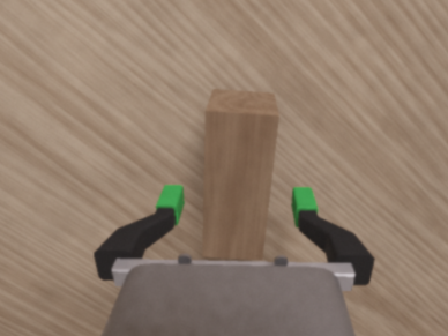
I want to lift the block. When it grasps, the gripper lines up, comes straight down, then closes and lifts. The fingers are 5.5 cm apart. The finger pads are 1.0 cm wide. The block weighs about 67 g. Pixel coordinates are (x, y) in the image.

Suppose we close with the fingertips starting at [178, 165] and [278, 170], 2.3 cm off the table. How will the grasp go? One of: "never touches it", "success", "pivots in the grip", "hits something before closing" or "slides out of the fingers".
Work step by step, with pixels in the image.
Way in: clear.
The fingers overlap it by 1.3 cm from their tips.
Width at the pads: 3.4 cm
Once gripped, the pads press on it head-on.
Weight: about 67 g
Center of mass: [238, 175], 0.8 cm horizontally from the middle of where it's gripped
The pads can hold that.
Answer: success
